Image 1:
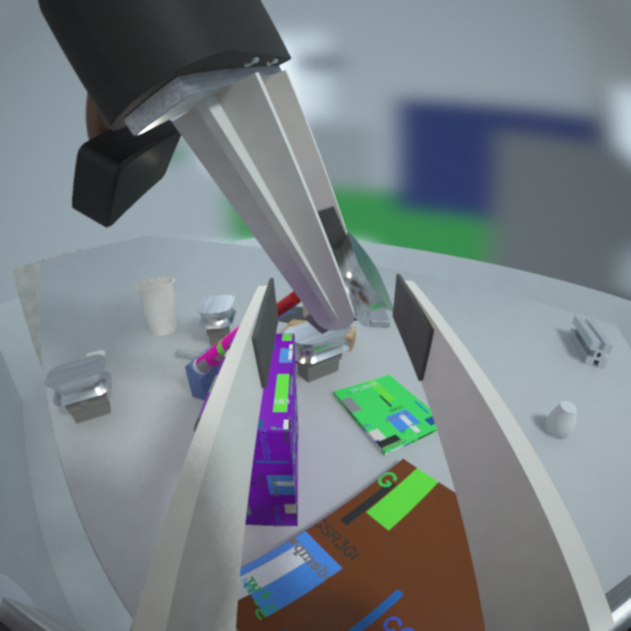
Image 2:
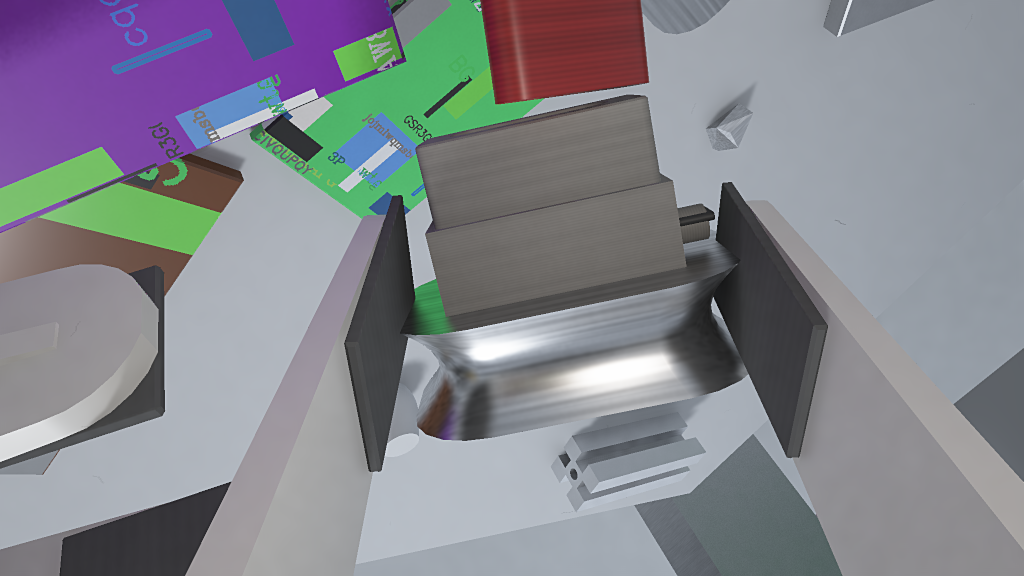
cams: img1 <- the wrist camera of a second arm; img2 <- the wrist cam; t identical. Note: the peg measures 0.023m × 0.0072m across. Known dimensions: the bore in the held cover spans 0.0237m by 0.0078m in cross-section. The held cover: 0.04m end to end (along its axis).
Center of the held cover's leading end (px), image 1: [311, 307]
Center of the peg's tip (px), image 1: [299, 294]
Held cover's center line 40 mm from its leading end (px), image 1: [370, 269]
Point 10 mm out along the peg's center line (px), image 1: [312, 285]
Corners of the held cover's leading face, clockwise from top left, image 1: [301, 282], [318, 298], [322, 335], [303, 318]
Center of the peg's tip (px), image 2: [574, 93]
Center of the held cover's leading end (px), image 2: [528, 118]
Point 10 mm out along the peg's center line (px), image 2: [583, 167]
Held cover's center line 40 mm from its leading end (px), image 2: [580, 369]
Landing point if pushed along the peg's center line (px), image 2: [526, 102]
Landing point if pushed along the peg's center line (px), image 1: [308, 309]

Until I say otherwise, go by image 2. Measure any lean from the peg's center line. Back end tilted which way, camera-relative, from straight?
Away from the camera.

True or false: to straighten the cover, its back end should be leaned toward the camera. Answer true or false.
true

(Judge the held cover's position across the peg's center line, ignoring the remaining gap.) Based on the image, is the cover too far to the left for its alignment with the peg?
Yes

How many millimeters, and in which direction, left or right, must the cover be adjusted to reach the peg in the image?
7 mm, right

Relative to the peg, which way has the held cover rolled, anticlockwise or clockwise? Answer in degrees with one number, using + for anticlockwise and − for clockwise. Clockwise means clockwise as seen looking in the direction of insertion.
+27

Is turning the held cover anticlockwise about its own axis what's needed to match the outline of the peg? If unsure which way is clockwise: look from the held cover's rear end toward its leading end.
No

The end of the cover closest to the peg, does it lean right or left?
It leans left.

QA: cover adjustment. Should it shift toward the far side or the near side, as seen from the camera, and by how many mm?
Near side, 8 mm

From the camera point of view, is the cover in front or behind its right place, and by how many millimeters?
Behind, 8 mm

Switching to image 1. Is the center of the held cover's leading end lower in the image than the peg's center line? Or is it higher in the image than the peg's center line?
Lower

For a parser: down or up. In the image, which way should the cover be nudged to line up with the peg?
up
